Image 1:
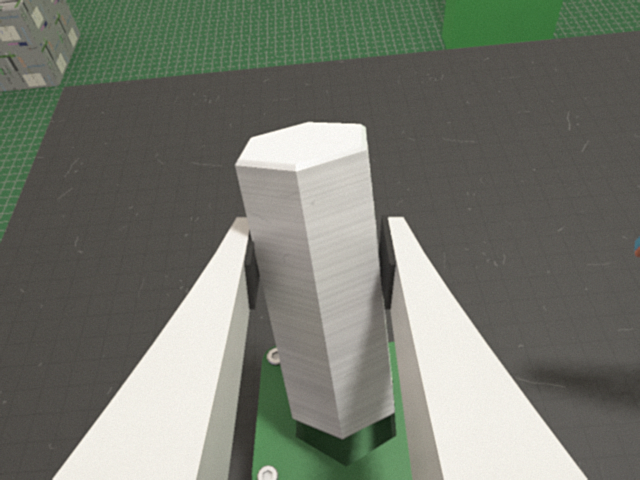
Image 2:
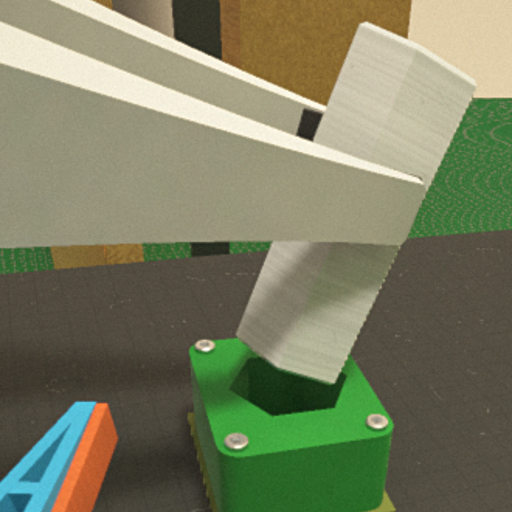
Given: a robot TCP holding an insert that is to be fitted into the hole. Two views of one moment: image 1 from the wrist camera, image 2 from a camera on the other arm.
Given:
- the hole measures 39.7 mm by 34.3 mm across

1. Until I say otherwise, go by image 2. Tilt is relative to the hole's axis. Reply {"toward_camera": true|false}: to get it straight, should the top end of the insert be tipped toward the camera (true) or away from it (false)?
{"toward_camera": true}

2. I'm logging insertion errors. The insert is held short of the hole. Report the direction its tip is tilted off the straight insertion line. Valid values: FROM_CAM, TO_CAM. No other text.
TO_CAM

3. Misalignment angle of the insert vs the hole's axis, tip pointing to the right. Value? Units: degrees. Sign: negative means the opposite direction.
-22

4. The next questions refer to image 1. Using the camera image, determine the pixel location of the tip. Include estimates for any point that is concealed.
(344, 396)

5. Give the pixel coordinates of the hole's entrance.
(345, 407)

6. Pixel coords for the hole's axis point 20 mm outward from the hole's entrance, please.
(343, 384)

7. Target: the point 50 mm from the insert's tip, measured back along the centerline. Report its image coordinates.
(323, 269)

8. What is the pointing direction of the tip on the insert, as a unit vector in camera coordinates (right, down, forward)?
[0.14, 0.88, 0.46]

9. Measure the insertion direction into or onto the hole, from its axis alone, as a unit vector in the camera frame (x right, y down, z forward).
[0.07, 0.62, 0.78]

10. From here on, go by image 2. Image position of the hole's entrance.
(289, 382)

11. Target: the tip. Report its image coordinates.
(290, 355)

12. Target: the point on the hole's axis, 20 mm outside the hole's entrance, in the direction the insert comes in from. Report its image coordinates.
(290, 326)

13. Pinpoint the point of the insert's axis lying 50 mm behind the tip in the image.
(357, 201)

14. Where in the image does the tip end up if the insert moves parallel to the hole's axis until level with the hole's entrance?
(289, 382)

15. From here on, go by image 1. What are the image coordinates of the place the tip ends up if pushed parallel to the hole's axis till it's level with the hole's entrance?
(345, 407)

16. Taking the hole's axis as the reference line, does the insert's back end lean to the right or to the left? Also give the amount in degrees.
Left, 3°

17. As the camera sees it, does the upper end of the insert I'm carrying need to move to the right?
Yes
